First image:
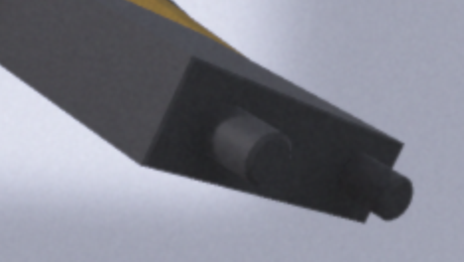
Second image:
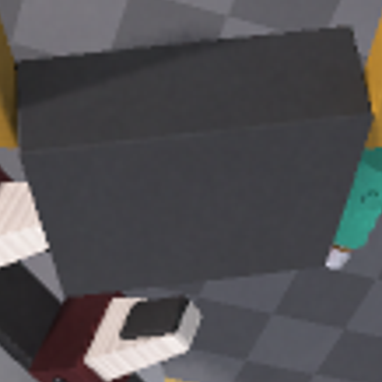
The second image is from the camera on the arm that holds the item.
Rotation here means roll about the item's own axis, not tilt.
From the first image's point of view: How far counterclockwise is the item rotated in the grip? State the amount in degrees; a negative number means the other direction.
-7

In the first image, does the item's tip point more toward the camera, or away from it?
Toward
